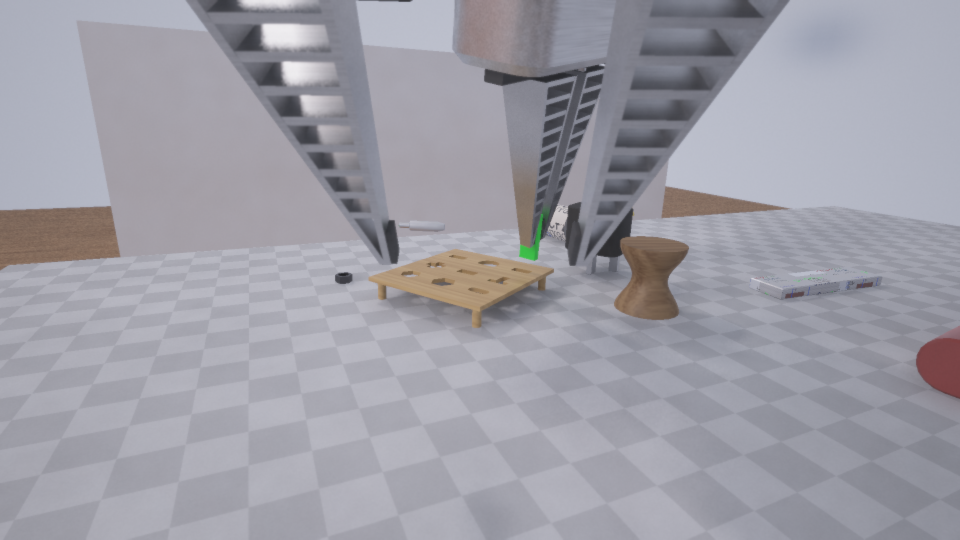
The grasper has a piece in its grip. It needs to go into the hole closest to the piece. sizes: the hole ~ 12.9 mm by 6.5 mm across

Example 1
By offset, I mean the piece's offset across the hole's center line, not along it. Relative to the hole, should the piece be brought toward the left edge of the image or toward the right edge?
It should be brought toward the left edge.
